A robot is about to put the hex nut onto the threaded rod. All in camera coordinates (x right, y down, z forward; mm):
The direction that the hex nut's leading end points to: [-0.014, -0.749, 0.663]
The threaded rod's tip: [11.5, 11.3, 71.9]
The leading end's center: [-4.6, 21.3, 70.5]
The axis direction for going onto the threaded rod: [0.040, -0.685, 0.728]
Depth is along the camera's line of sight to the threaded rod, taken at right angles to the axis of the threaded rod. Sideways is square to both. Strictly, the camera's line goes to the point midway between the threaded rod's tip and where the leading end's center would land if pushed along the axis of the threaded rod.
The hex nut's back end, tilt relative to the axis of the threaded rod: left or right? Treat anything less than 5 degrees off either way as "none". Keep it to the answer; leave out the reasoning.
none
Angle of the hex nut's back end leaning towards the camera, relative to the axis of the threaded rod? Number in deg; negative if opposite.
-5
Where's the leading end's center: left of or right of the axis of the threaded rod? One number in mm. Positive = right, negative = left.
-16
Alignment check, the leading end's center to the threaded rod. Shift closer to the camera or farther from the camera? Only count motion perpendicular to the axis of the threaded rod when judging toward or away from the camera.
Closer
